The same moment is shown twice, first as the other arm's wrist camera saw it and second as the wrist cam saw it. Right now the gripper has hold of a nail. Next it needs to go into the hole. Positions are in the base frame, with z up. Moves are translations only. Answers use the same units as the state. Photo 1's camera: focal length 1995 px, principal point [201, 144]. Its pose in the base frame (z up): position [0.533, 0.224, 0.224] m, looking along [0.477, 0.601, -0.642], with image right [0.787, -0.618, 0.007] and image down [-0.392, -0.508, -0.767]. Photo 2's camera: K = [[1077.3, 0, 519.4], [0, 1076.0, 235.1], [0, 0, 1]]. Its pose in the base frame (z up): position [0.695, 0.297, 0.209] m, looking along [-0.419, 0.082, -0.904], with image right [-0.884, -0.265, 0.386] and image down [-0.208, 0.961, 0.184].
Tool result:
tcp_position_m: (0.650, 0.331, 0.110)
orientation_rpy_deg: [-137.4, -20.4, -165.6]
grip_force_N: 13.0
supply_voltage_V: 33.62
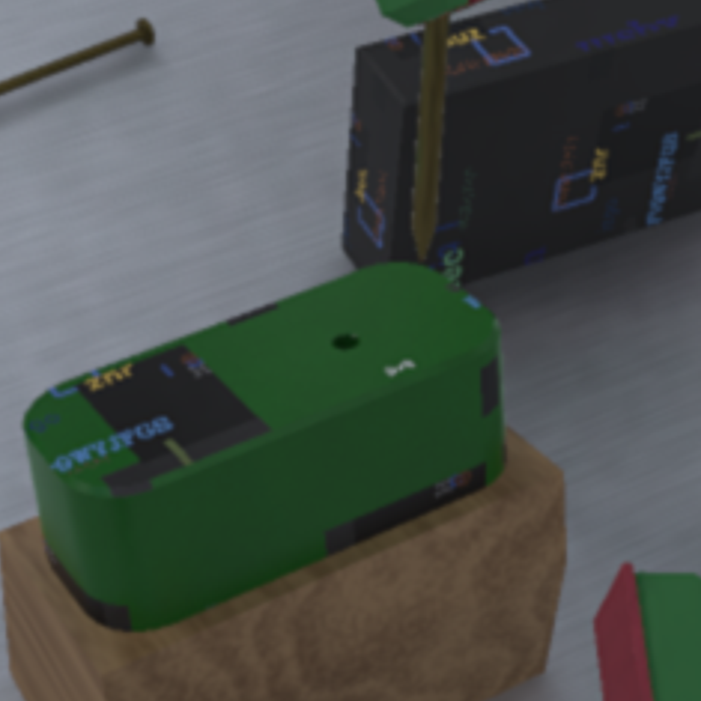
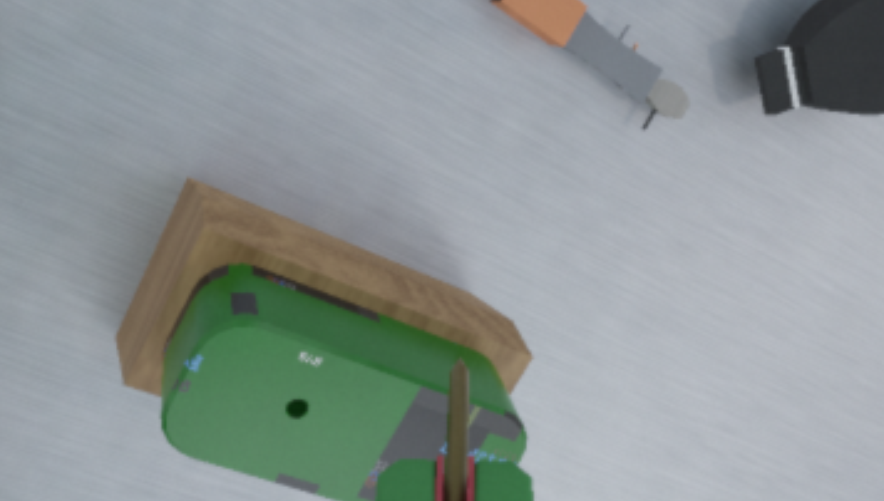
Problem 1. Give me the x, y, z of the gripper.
(0.650, 0.331, 0.110)

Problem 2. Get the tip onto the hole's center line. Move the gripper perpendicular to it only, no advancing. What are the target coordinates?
(0.661, 0.357, 0.103)

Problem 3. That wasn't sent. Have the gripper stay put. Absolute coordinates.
(0.650, 0.331, 0.110)
